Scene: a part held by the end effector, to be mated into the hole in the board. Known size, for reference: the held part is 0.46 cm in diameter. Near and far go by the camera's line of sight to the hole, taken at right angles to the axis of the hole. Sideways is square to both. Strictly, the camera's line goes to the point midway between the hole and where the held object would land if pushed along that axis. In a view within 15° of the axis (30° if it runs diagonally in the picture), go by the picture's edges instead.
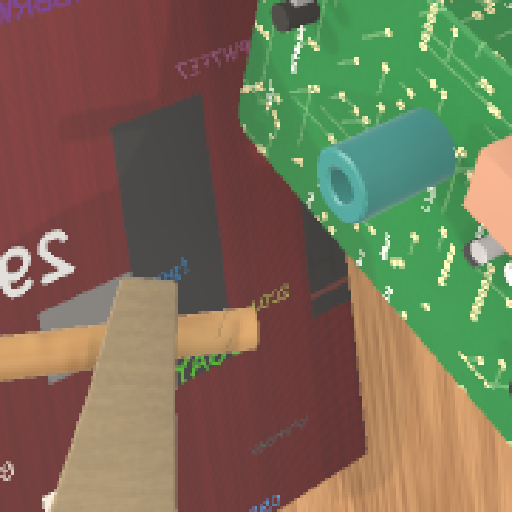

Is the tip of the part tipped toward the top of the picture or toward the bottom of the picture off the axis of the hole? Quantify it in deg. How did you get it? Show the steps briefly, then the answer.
Tip at [254, 327]
20 mm back along its center line: [80, 348]
If it were straight, that would be at [100, 408]
The difference has a component of 62.1 px toward the top of the picture
At about 9.55 px/mm, that's 62.1 / 9.55 = 6.5 mm
Its back end leans asin(6.5 / 20) = 19° that way, so its tip points toward the bottom of the picture
Answer: down, 19°
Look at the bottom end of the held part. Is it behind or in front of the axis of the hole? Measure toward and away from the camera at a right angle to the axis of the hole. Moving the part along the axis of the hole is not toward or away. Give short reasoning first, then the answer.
Tip at [254, 327], hole at [339, 186]
Gap along the axis ≈ 22.1 mm
Pushed straight in, it lands at [397, 252]
Its miss has a component of 25.8 px toward the viewer
Scale that way ≈ 4.07 px/mm
Offset = 25.8 / 4.07 = 6.3 mm
Answer: in front
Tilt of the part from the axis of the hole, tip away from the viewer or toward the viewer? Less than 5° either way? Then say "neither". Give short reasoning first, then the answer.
If it were straight, the part would be seen about 65° from end-on
It's seen about 76° from end-on
Its back end leans 76 - 65 = 11° away from the viewer, so its tip points toward the viewer
Answer: toward
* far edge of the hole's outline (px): [330, 191]
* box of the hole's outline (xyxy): [327, 168, 351, 204]
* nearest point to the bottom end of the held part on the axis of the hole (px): [198, 252]
